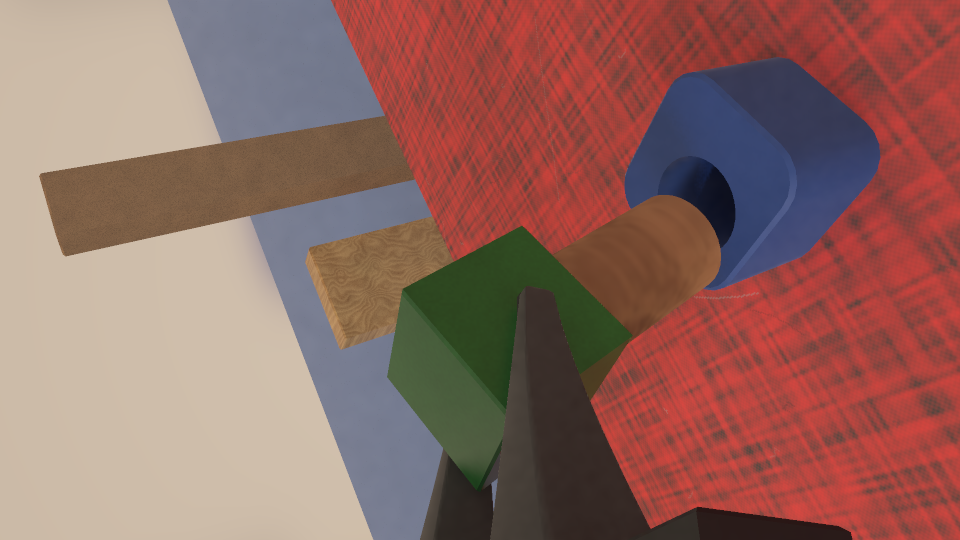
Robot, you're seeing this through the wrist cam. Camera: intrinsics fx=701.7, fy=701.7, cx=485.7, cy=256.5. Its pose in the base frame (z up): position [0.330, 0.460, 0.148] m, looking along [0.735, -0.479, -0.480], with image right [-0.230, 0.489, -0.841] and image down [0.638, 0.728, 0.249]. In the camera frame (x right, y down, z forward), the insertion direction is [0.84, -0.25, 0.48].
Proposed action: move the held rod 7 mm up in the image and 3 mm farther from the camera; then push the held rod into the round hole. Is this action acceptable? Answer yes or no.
No. Tilt the held rod's back end 10 degrees up in the image and 3 degrees farther from the camera, pivoting on its tip. Then make that move, and slide it straight in.

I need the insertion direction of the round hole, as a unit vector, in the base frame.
[0.00, 0.00, -1.00]

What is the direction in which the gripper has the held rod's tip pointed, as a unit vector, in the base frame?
[-0.05, -0.18, -0.98]

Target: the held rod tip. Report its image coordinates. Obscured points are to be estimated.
(675, 243)

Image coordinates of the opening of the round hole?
(694, 205)

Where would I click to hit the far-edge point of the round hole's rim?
(661, 217)

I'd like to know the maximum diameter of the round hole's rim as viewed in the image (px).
100 px

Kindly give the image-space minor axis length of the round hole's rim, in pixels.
75 px

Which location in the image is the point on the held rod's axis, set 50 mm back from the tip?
(504, 354)

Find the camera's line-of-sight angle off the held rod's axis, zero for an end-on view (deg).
45 degrees

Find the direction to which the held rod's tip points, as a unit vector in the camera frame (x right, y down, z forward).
[0.75, -0.41, 0.53]

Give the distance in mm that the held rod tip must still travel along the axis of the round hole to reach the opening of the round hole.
11 mm

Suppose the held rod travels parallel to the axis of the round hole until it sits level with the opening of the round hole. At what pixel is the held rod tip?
(711, 230)

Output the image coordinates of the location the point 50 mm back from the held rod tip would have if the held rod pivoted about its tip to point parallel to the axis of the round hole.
(478, 309)

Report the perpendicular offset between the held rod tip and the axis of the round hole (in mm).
7 mm
